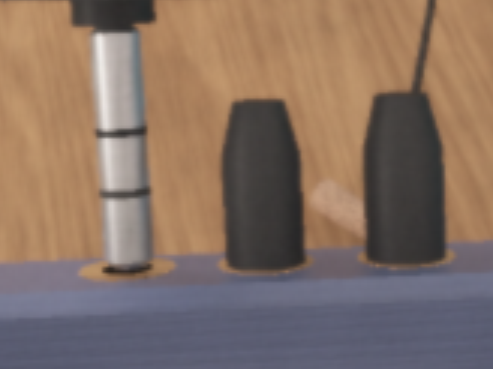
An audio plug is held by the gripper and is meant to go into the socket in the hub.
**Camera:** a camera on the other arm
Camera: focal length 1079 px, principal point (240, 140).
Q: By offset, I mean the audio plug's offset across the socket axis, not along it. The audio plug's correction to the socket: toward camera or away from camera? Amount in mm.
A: Away from camera, 4.2 mm.

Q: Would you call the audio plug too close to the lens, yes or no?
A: Yes
